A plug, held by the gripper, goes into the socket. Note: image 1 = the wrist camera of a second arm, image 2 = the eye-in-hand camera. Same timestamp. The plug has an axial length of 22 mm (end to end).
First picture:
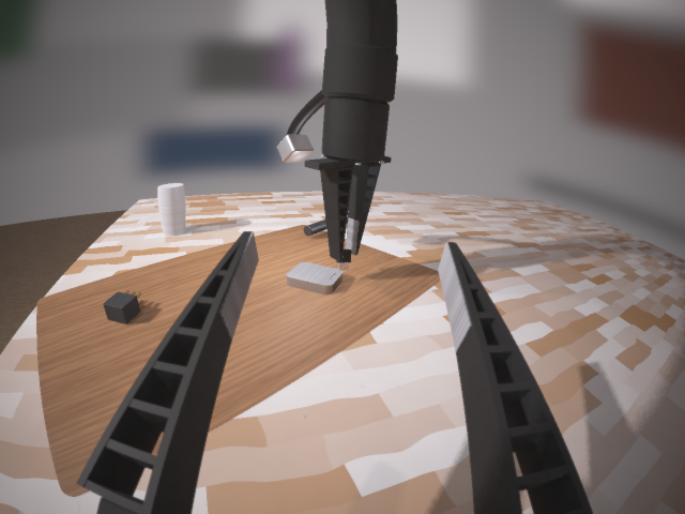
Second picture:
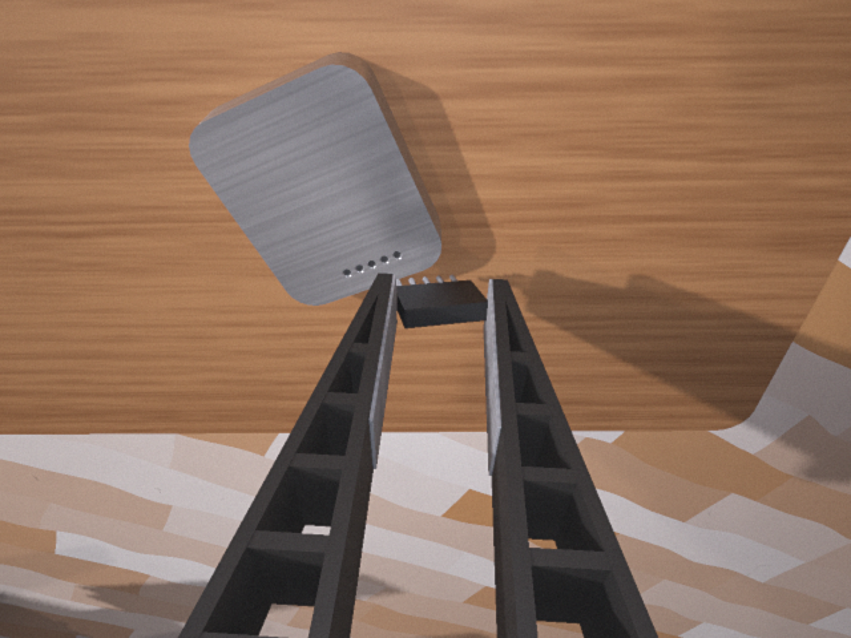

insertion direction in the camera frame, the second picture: [0.00, -0.62, 0.78]
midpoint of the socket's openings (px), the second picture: [371, 264]
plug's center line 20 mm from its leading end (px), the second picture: [445, 311]
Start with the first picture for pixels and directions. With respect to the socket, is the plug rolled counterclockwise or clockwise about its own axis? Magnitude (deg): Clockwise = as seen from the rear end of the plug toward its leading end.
clockwise, 24°
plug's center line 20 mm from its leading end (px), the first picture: [344, 251]
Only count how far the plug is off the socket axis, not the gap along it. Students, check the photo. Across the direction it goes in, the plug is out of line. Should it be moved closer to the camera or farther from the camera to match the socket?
Closer
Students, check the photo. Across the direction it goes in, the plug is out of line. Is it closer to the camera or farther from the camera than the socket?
Farther
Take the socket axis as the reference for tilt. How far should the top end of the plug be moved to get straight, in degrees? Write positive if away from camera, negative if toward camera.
-19°
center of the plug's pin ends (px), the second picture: [425, 279]
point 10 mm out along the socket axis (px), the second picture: [368, 287]
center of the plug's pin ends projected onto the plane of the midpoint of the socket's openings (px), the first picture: [343, 272]
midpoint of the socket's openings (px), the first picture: [333, 275]
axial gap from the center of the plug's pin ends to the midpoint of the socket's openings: 3 mm
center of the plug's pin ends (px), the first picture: [343, 270]
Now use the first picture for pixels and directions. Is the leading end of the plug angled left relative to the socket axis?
no
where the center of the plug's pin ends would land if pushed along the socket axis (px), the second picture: [425, 271]
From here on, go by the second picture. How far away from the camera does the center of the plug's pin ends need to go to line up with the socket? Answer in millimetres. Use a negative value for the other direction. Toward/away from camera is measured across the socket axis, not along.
-1
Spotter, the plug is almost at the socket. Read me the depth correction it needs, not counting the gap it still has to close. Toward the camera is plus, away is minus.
+1 mm
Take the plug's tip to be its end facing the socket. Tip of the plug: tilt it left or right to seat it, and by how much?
Right by 11°
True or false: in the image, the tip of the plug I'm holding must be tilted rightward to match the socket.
True
